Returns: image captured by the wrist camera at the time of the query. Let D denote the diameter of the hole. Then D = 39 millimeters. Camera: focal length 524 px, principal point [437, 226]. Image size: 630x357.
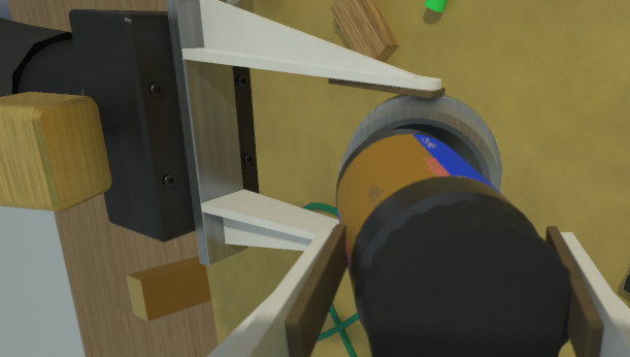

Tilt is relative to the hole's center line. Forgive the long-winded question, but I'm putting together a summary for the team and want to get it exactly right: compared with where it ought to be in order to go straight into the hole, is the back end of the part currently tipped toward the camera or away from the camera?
Toward
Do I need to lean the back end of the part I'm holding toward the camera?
No.
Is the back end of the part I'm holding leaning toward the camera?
Yes.
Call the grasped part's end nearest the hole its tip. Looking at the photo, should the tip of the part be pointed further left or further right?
It should be pointed further right.
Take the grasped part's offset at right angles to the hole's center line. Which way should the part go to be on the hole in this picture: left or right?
right
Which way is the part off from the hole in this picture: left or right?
left
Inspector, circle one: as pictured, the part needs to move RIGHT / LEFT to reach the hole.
Right
